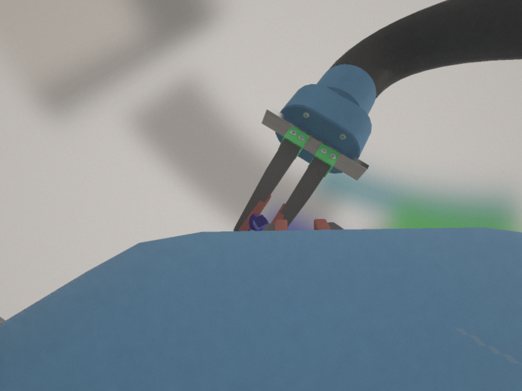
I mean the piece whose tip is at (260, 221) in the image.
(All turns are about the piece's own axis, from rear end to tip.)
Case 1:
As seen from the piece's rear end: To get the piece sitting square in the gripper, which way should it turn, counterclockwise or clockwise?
Clockwise
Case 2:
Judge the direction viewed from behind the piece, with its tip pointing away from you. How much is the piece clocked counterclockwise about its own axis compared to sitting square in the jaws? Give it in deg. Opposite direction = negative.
+28
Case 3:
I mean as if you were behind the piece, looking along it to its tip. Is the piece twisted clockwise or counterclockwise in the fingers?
Counterclockwise
